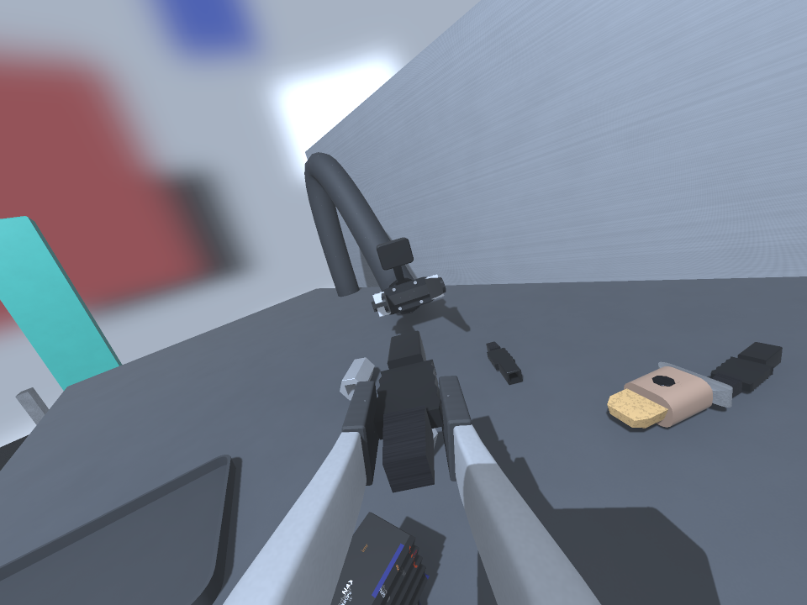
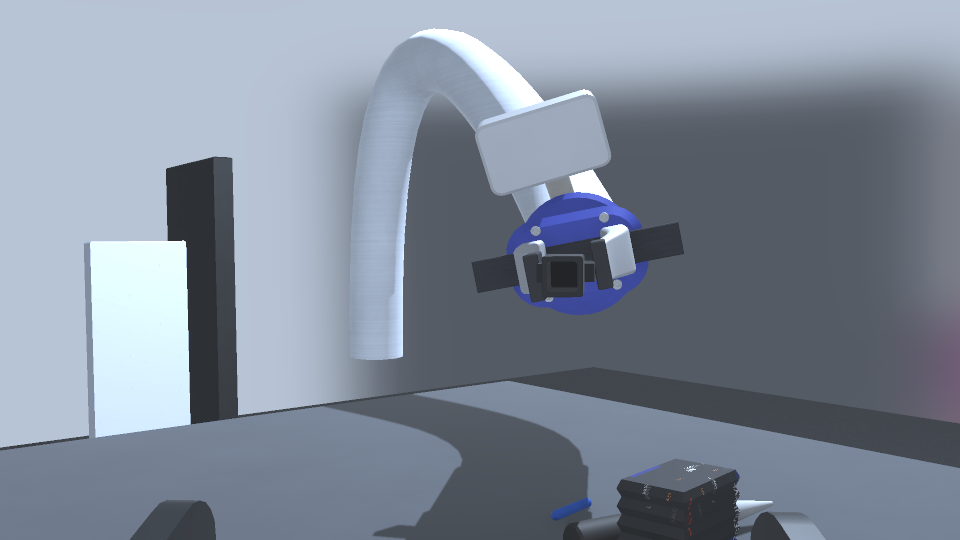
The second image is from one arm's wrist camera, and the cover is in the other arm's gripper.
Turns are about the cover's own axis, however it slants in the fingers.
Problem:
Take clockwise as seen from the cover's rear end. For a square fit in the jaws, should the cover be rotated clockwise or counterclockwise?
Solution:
clockwise

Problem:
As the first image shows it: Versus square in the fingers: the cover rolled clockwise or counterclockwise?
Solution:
counterclockwise

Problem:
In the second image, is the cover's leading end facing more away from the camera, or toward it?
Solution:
toward

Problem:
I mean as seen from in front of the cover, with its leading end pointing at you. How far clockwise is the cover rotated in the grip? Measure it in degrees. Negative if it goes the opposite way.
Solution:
10
